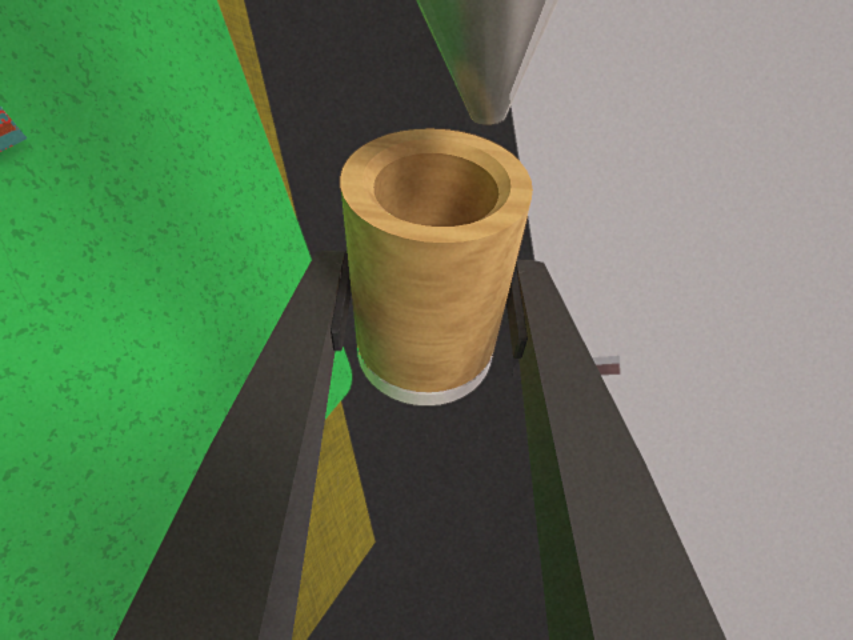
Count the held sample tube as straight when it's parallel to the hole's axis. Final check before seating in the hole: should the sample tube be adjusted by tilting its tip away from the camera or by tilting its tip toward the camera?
It should be adjusted by tilting its tip 3° away from the camera.

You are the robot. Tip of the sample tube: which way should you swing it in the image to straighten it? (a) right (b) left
b

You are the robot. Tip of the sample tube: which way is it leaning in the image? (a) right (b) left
a

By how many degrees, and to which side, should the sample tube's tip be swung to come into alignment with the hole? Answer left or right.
8 degrees, left

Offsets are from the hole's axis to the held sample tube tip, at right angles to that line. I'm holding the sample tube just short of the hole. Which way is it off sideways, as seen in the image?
Right.
